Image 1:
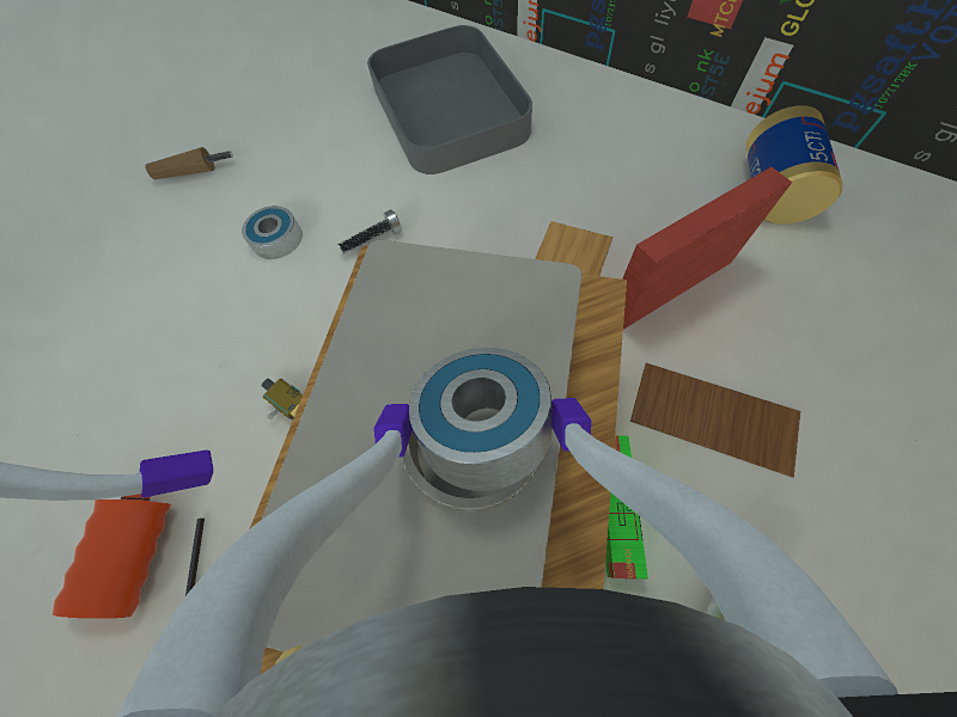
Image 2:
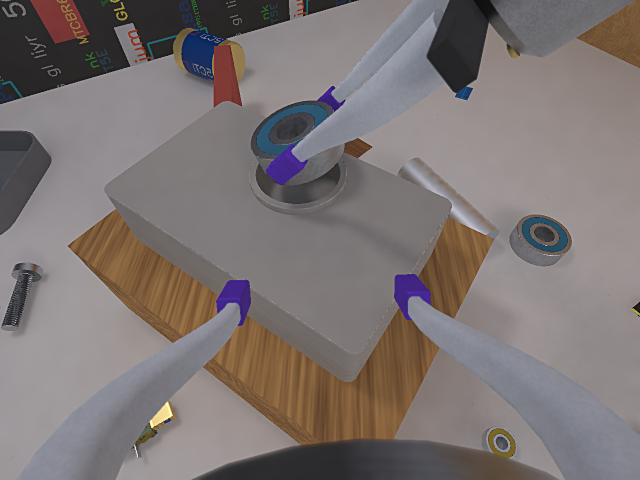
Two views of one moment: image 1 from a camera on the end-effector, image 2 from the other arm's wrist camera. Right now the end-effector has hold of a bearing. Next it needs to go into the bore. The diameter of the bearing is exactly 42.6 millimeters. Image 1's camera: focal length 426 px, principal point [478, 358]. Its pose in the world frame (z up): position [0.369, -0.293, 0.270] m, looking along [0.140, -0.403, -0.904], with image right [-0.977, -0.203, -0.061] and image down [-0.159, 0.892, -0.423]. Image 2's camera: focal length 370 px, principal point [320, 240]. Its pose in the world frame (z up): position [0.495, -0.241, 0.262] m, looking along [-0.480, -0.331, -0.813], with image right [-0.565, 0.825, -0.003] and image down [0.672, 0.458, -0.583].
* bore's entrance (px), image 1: [470, 432]
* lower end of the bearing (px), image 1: [485, 428]
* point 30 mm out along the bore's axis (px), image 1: [462, 403]
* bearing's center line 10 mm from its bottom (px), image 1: [481, 410]
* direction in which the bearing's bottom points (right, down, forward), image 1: [0.14, 0.68, 0.72]
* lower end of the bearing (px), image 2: [303, 154]
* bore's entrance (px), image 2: [298, 171]
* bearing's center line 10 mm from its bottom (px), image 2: [296, 138]
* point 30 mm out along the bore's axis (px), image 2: [294, 122]
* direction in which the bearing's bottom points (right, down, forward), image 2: [0.31, 0.59, 0.74]
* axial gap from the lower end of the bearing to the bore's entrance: 7.6 mm
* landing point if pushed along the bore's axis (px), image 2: [304, 165]
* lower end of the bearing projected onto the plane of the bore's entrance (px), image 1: [486, 434]
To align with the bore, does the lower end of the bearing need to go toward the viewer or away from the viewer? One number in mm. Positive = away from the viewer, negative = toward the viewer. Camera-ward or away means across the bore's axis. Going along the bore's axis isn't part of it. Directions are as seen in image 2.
-4.3
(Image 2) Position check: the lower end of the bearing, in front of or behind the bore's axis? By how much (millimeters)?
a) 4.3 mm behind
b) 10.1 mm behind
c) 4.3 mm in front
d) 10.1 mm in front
a
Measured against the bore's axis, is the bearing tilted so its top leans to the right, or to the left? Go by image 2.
left
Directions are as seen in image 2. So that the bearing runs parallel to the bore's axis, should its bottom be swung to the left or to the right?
left
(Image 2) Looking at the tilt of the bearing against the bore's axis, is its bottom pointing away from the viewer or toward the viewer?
toward
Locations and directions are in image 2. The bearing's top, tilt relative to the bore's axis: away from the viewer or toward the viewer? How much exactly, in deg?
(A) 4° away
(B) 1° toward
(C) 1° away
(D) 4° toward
A
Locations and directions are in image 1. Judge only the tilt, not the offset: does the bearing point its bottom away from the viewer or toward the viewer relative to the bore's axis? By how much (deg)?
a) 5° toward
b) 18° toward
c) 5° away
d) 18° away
b
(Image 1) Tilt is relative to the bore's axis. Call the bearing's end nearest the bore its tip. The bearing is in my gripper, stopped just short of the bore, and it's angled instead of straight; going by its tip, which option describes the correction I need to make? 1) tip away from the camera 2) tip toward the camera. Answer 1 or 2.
1
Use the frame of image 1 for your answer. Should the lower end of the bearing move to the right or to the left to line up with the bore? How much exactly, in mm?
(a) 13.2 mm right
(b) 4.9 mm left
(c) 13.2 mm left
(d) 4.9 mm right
b
